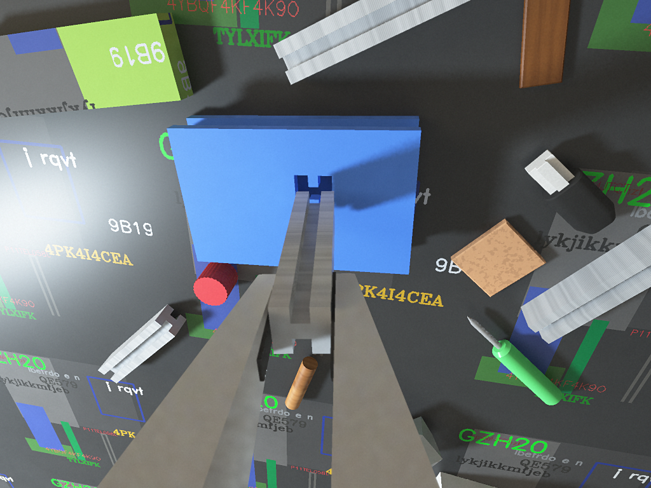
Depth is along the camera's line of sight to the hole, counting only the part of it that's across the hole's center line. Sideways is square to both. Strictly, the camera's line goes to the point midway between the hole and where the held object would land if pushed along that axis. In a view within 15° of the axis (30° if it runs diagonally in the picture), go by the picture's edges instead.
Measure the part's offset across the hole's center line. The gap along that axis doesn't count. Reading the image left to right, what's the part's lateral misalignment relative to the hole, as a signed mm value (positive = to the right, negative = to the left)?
+4 mm
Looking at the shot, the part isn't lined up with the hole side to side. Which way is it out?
Right
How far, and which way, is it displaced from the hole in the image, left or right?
4 mm right
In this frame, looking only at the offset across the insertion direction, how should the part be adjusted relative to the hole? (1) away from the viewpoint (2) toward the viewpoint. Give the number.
2
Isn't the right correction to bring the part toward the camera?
Yes
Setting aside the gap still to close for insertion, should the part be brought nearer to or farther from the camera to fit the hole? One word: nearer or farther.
nearer
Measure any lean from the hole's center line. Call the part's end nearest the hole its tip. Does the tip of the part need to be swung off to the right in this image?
Yes.
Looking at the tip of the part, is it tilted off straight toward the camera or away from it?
Away
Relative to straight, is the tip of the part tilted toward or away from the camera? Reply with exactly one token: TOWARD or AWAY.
AWAY
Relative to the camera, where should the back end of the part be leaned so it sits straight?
Away from the camera
